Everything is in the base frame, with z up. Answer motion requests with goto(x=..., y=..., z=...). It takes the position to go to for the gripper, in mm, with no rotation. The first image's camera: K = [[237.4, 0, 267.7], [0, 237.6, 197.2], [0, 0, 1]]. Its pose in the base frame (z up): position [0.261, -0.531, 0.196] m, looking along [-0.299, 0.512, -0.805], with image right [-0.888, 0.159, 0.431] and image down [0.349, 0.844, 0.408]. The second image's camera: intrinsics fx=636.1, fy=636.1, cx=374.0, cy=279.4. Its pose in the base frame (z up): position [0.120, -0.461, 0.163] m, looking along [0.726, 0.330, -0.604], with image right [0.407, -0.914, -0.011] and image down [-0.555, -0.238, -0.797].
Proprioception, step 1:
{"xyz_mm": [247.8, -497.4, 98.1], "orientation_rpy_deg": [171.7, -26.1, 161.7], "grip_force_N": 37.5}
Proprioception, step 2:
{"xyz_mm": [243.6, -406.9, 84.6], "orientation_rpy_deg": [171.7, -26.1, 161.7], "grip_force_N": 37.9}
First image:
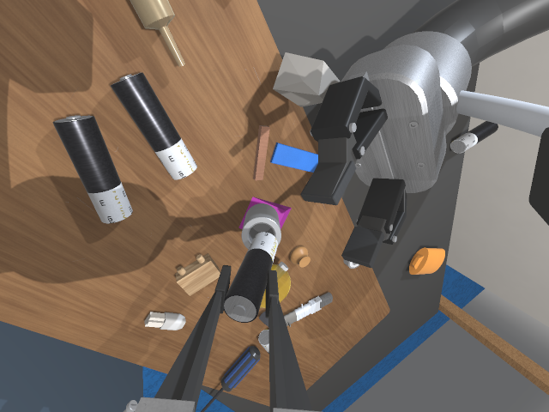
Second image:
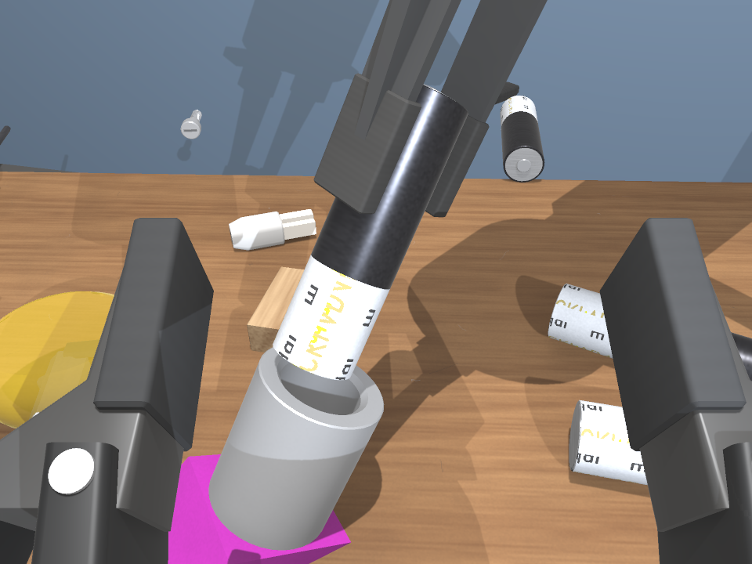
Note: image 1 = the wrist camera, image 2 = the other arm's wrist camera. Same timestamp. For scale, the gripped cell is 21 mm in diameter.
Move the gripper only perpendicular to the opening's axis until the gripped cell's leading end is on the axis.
goto(x=245.7, y=-411.0, z=82.4)
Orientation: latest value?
[171.7, -26.1, 161.7]
